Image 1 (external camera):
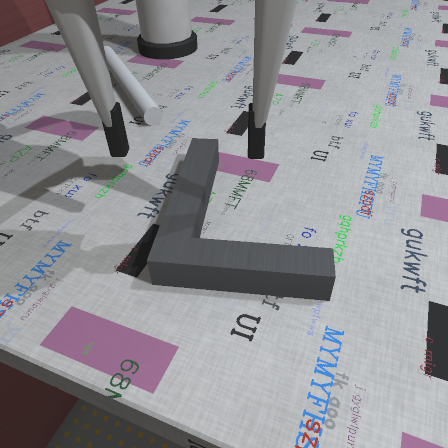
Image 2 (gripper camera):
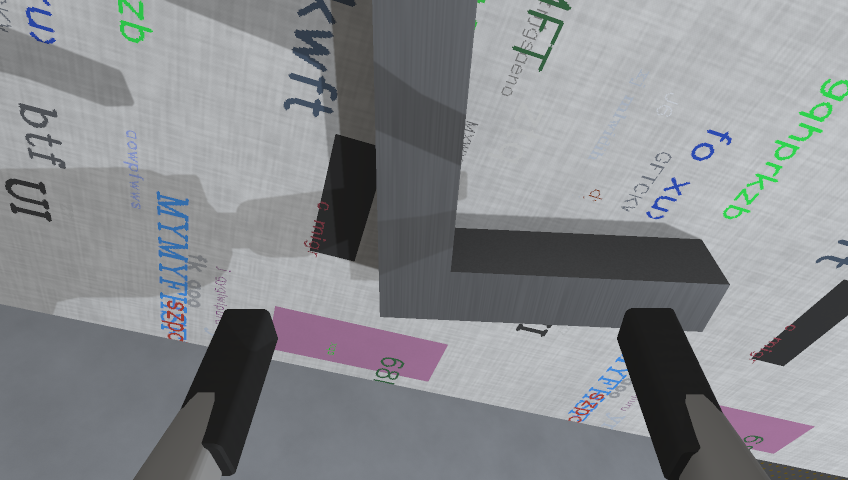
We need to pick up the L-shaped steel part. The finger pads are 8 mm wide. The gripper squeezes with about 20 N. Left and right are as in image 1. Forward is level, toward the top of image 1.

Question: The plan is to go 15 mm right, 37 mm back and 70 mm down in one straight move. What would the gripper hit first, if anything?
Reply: The L-shaped steel part
